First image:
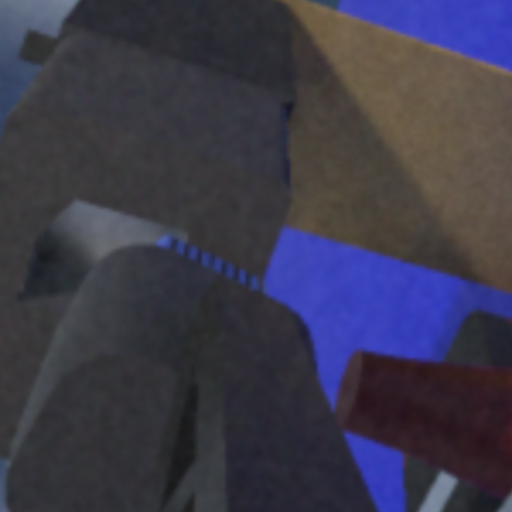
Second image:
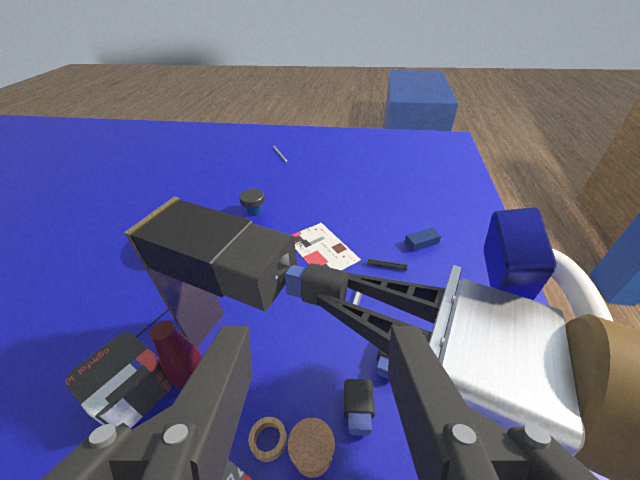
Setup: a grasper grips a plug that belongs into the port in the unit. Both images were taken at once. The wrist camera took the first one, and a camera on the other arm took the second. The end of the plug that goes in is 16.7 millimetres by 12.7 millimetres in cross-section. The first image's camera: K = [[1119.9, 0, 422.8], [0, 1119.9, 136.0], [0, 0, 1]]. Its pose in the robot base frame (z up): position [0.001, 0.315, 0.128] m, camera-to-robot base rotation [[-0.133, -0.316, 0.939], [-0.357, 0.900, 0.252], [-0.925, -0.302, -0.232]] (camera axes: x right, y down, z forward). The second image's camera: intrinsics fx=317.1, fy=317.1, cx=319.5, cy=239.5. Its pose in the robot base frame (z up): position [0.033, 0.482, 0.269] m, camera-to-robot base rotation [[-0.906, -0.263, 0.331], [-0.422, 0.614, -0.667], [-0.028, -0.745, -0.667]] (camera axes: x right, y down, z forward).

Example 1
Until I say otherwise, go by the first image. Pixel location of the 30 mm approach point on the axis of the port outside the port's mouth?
[67, 426]
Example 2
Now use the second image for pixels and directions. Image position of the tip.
[289, 277]
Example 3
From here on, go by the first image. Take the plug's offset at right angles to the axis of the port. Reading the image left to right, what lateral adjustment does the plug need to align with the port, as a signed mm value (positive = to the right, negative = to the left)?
-8.6 mm
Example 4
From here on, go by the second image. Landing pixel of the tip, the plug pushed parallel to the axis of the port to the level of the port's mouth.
[285, 276]
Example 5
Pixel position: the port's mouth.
[283, 266]
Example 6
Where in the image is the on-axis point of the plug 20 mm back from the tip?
[319, 285]
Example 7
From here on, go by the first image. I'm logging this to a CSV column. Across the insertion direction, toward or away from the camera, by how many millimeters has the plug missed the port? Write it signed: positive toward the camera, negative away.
-1.1
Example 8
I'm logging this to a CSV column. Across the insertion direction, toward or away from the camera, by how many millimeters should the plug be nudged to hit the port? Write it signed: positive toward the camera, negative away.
1.1
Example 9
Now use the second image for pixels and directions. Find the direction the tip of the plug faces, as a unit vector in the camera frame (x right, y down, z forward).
[-0.94, -0.20, 0.28]
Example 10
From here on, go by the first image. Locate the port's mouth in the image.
[113, 270]
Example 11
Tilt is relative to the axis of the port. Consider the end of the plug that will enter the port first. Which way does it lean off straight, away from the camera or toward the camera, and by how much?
Away from the camera, 5°
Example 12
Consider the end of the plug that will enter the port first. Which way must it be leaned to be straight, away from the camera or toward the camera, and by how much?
Toward the camera, 5°
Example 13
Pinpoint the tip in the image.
[189, 308]
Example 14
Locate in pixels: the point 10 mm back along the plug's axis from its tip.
[185, 347]
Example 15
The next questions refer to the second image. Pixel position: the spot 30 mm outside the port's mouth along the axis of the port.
[328, 281]
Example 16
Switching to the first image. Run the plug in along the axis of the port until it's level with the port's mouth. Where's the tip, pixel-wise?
[191, 293]
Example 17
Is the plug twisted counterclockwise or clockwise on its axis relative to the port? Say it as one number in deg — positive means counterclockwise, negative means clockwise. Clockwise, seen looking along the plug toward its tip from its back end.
-10
